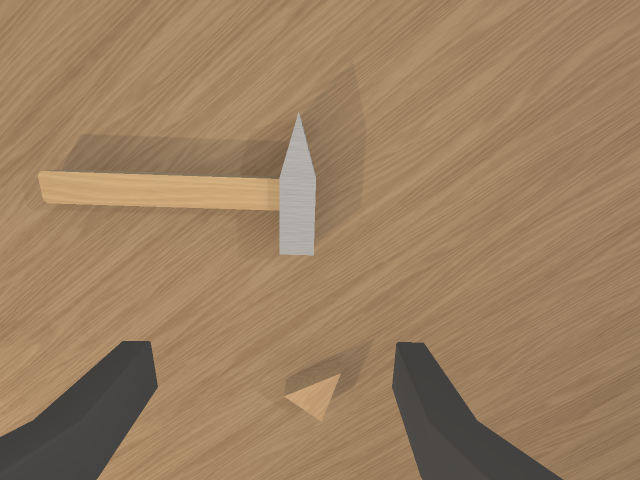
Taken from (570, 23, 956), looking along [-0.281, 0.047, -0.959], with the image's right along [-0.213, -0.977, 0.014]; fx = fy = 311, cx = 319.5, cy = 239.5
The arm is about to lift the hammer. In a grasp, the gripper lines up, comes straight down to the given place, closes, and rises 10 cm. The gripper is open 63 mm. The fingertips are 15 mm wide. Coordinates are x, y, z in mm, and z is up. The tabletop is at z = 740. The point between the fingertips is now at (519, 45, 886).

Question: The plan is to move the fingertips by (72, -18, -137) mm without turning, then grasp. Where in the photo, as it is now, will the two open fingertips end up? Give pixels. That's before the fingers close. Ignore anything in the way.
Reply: (250, 115) and (352, 116)

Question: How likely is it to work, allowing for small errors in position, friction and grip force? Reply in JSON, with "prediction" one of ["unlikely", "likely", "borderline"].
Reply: {"prediction": "borderline"}

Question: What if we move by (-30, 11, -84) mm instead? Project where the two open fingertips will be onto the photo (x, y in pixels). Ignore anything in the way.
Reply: (231, 311) and (345, 312)

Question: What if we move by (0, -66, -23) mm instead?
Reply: (385, 278) and (577, 280)

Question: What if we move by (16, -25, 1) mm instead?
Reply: (227, 293) and (485, 295)
